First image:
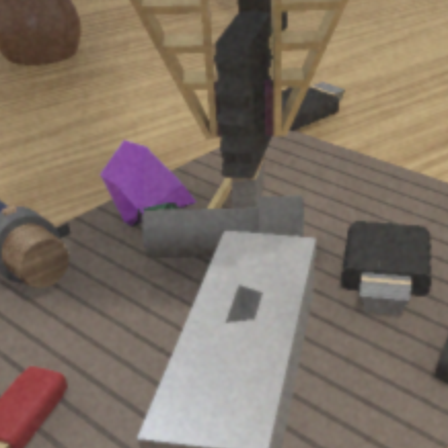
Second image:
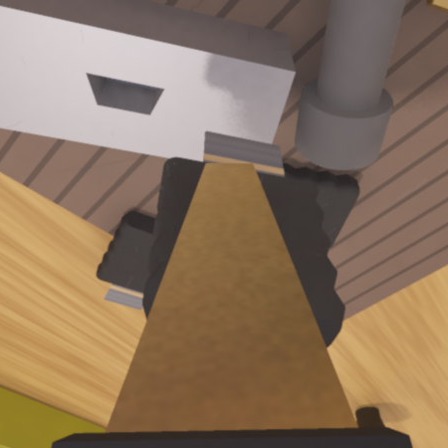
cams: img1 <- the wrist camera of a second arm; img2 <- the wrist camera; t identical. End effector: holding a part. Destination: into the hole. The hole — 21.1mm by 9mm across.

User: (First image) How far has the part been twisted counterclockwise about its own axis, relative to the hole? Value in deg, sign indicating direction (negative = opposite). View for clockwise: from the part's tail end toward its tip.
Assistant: -1

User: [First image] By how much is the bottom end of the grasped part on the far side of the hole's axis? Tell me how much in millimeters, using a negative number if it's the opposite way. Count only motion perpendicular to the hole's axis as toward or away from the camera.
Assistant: 31.4

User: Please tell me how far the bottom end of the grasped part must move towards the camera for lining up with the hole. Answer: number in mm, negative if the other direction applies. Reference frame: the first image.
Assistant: 31.4
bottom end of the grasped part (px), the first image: (249, 196)
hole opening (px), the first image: (245, 304)
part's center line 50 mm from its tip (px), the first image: (244, 38)
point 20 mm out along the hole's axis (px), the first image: (243, 252)
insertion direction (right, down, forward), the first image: [0.01, 0.72, 0.69]
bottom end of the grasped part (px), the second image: (239, 150)
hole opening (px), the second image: (124, 95)
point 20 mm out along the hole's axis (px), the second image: (112, 135)
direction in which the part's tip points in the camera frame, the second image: [-0.02, -0.71, 0.70]
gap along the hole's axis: 22.2 mm
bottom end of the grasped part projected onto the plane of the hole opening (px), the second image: (237, 105)
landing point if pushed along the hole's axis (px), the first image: (251, 252)
